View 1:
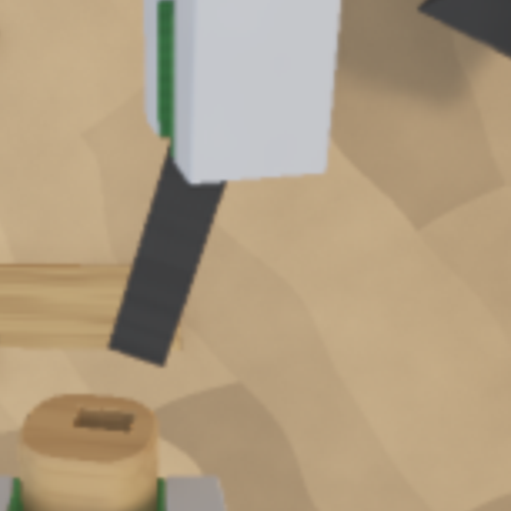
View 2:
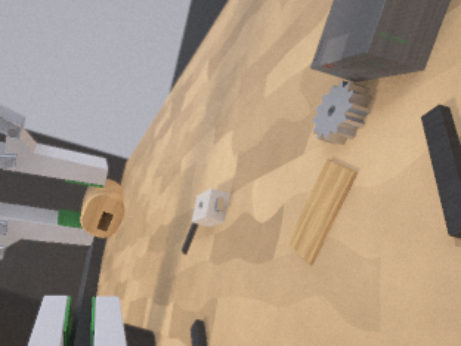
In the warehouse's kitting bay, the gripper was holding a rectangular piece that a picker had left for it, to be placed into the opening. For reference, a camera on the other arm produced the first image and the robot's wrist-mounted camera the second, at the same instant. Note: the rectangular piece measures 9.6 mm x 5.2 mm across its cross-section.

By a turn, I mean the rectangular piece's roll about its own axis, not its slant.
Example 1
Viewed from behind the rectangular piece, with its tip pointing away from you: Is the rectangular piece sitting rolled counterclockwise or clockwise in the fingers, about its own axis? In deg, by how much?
21° clockwise
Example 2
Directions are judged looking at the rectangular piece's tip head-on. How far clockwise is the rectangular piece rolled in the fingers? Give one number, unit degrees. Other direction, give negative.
-21
